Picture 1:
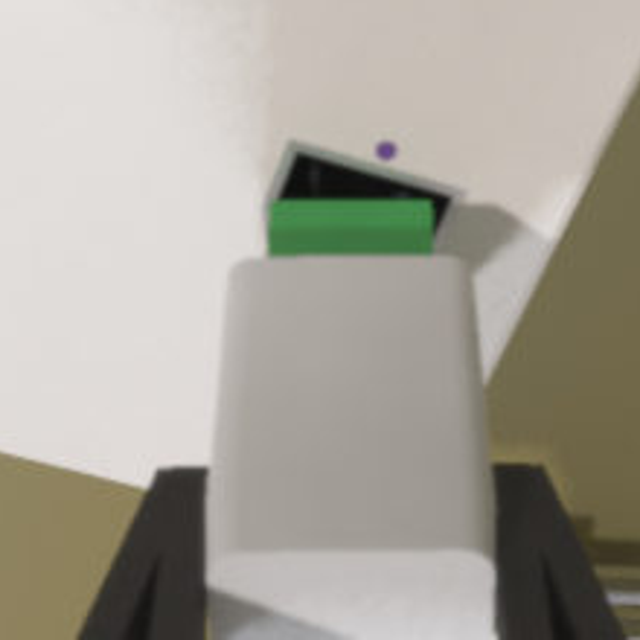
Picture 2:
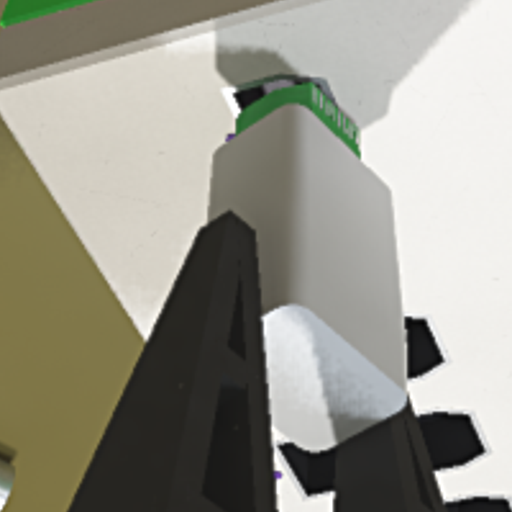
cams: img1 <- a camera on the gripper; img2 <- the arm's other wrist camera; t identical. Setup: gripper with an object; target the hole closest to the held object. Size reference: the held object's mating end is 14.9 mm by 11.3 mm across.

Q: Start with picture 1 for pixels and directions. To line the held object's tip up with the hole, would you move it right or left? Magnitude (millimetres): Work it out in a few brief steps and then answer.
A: Leading end at (350, 246), hole at (354, 222)
Gap along the axis ≈ 1.4 mm
Pushed straight in, it lands at (350, 237)
Its miss has a component of 3.7 px left
Scale that way ≈ 10.56 px/mm
Offset = 3.7 / 10.56 = 0.4 mm
So: 0.4 mm right
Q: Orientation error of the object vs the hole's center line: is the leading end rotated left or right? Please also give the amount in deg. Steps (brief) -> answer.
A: Leading end at (350, 246)
30 mm back along its center line: (350, 491)
If it were straight, that would be at (348, 479)
The difference has a component of 2.8 px right
At about 12.55 px/mm, that's 2.8 / 12.55 = 0.2 mm
Its tail end leans asin(0.2 / 30) = 0° that way
So: 0 degrees
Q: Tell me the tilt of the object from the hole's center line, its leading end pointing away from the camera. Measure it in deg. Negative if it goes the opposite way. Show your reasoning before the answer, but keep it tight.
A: If it were straight, the object would be seen about 38° from end-on
It's seen about 40° from end-on
Its tail end leans 40 - 38 = 2° away from the camera, so its leading end points towards the camera
So: -2
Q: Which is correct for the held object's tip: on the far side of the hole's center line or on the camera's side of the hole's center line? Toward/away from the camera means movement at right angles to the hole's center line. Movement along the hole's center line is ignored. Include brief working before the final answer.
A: Picture 1: leading end at (350, 246), hole at (354, 222)
Picture 2: leading end at (303, 125), hole at (292, 123)
Let g be the gap along the axis, d the offset away from picture 1's camera, and s the offset to the right in picture 1
s ≈ -0.4 mm
In picture 1 it looks 2.2 mm out along the axis: 0.6 g + 0.8 d = 2.2
In picture 2 it looks 0.3 mm out along the axis: 0.67 g - 0.49 d - 0.56 s = 0.3
Solving: g = 1.4 mm, d = 1.7 mm
So: far side
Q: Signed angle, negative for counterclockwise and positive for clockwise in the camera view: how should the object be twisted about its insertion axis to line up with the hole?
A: 19°
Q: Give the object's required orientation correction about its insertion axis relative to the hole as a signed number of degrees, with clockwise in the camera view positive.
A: 19°
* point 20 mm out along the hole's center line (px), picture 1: (353, 365)
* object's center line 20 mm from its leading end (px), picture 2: (303, 231)
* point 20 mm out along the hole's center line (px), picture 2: (286, 231)
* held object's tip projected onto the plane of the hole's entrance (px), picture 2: (303, 118)
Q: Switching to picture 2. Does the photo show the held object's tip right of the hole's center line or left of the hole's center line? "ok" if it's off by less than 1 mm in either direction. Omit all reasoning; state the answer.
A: right
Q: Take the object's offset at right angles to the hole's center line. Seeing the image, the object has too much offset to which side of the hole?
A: The right
